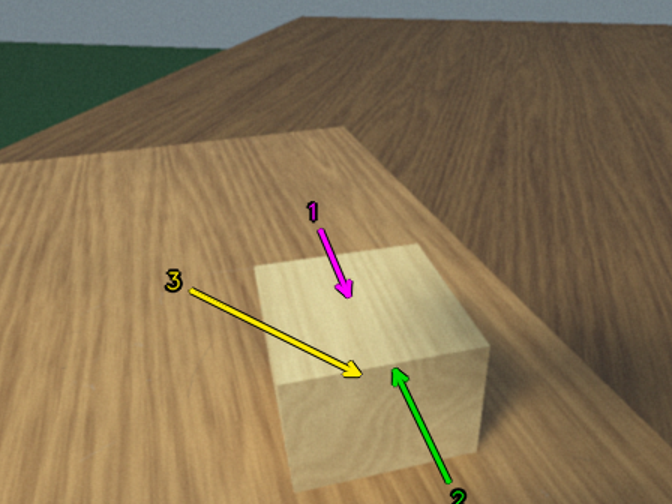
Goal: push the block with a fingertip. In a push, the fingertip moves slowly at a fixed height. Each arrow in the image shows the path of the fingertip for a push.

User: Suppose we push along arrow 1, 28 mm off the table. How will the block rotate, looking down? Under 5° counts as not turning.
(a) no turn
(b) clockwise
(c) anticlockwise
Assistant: a
